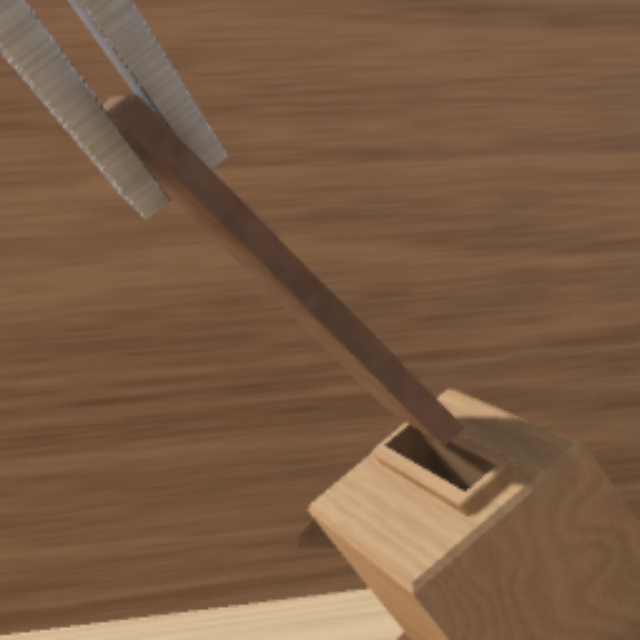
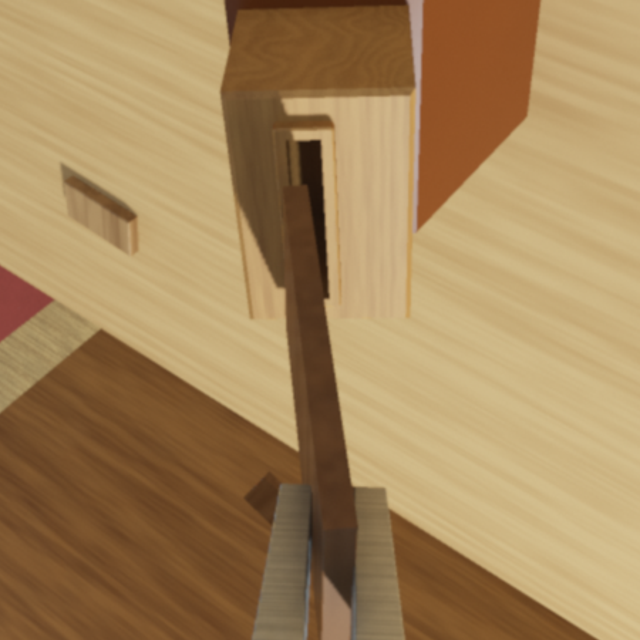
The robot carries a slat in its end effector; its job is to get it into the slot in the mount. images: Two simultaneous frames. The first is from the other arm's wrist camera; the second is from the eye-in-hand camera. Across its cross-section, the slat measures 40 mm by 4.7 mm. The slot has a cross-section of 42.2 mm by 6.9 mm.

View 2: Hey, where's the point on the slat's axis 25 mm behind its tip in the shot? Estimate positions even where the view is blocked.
(306, 351)
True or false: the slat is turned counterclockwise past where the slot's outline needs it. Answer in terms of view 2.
False
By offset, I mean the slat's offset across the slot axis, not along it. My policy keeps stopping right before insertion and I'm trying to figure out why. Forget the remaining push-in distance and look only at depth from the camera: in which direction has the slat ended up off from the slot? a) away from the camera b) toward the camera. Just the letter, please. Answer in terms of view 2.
a
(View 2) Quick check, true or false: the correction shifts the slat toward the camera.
True
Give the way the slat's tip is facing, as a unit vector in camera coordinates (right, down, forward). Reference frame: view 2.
[-0.10, -0.68, 0.72]
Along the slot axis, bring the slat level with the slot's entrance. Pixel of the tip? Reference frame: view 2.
(296, 244)
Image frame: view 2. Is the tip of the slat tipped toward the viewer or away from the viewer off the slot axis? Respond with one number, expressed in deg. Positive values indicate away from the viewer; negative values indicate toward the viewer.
-2
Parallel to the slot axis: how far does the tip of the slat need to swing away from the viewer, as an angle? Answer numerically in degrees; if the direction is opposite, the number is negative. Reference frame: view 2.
2
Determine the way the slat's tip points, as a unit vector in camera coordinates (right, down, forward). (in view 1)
[0.66, 0.65, 0.39]
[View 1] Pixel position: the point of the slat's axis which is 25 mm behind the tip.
(325, 319)
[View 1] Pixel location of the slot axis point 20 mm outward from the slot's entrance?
(372, 367)
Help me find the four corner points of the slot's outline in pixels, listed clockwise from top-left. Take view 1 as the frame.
(383, 445), (411, 421), (496, 465), (465, 492)
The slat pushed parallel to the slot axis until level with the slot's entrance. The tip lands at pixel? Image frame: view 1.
(438, 439)
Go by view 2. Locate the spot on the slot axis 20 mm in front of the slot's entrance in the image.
(304, 290)
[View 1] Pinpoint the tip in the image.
(422, 417)
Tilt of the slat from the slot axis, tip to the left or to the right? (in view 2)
Left
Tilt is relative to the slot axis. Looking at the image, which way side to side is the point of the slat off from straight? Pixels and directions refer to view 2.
Left
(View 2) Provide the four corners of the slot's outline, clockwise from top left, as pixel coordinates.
(285, 140), (321, 139), (329, 299), (298, 299)
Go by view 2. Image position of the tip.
(295, 260)
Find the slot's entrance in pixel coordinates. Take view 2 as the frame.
(309, 225)
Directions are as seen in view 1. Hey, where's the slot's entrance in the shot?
(436, 454)
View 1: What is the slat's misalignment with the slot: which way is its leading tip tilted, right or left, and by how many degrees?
Right, 8 degrees
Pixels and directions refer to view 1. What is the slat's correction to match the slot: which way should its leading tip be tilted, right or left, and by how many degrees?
Left, 8 degrees
